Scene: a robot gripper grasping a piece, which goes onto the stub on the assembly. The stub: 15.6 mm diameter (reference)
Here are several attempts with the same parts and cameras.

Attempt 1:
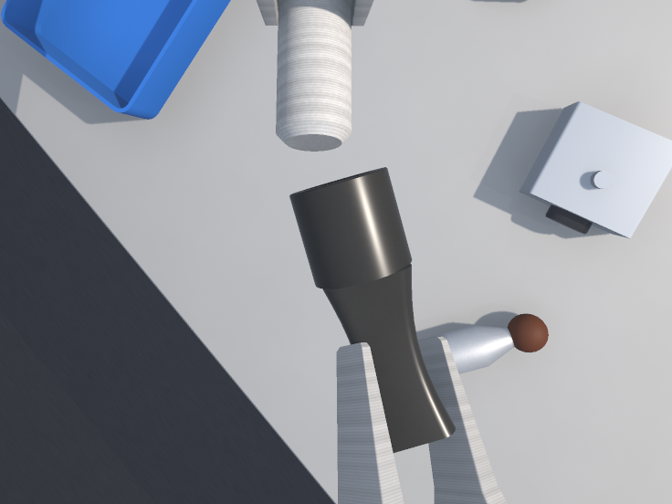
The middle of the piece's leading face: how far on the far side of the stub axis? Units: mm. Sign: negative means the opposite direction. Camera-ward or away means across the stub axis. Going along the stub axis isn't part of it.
+13.4

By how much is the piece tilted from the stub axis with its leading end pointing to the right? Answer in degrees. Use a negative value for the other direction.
-16

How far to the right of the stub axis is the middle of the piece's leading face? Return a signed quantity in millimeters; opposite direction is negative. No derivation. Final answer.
+5.2
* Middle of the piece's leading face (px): (337, 180)
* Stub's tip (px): (313, 143)

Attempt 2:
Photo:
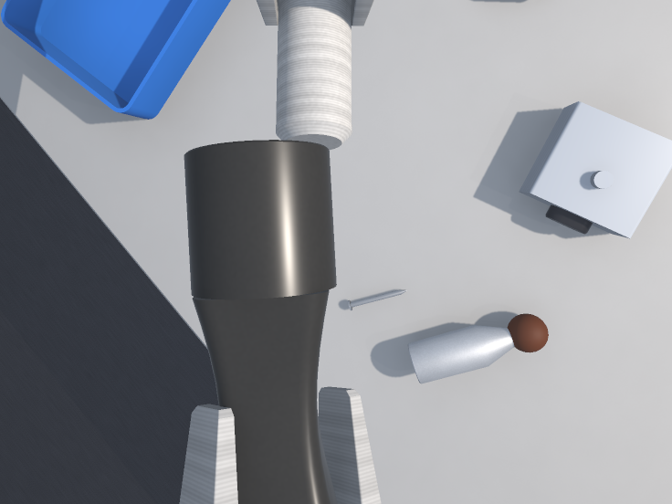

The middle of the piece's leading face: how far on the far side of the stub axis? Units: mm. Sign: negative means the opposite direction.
-19.7

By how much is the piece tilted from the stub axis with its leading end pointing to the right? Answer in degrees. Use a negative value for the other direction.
-4

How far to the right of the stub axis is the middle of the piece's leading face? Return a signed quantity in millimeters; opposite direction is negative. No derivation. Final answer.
-10.1
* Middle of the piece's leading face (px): (257, 153)
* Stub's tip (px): (313, 143)

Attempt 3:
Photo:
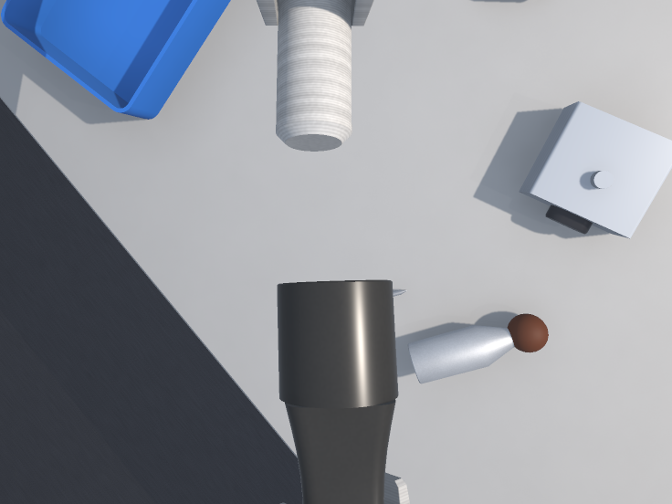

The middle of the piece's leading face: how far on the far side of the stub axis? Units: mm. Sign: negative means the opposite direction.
+3.0

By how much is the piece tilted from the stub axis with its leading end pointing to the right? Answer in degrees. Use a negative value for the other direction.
-2

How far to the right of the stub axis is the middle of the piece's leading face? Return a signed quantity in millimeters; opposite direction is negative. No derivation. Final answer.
+4.3
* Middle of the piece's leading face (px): (334, 282)
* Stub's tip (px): (313, 143)

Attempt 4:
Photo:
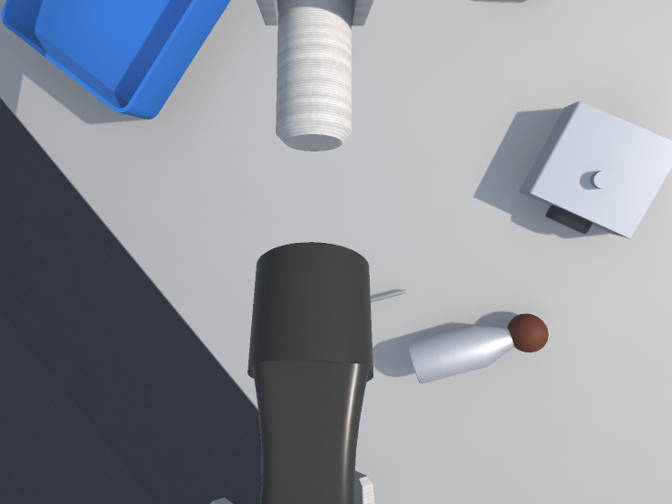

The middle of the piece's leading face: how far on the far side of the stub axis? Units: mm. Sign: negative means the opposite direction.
+4.6

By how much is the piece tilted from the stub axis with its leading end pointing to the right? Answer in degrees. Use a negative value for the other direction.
+1

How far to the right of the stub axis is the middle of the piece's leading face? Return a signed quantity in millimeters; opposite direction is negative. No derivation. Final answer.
0.0
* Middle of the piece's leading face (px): (312, 267)
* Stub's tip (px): (313, 143)
